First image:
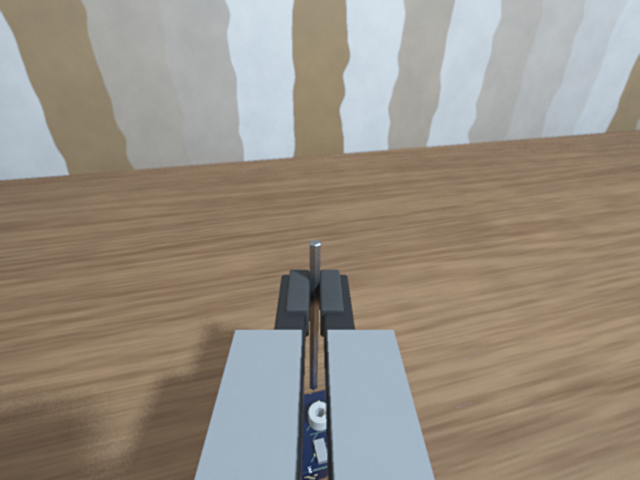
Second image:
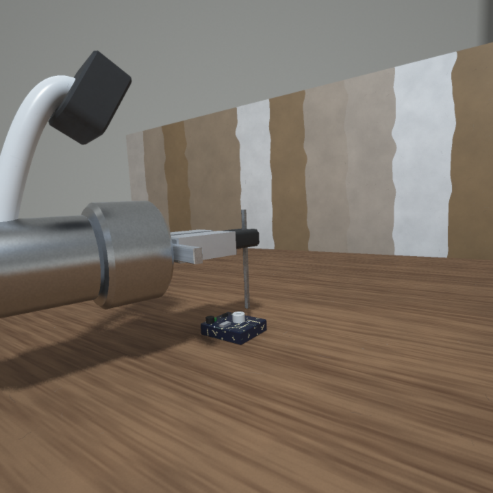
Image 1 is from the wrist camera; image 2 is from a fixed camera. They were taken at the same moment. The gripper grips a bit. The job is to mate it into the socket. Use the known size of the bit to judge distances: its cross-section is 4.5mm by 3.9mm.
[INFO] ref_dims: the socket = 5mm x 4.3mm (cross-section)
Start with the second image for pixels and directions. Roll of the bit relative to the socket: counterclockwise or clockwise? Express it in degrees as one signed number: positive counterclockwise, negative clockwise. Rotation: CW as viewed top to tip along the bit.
-14.0
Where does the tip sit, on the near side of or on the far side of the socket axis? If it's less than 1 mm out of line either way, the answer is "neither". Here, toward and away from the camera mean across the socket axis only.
Far side
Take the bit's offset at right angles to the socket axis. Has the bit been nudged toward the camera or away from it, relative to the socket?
Away from it
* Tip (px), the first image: (313, 386)
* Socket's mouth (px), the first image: (319, 411)
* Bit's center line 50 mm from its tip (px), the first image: (314, 310)
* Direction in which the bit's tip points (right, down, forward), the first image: [-0.01, 0.86, 0.52]
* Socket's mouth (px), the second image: (238, 313)
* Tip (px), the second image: (247, 307)
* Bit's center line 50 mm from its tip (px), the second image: (245, 249)
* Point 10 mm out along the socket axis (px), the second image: (237, 301)
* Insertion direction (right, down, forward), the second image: [0.05, 0.99, 0.13]
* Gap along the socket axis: 1.1 mm
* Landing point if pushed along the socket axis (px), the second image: (247, 309)
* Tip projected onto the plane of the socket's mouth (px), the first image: (313, 388)
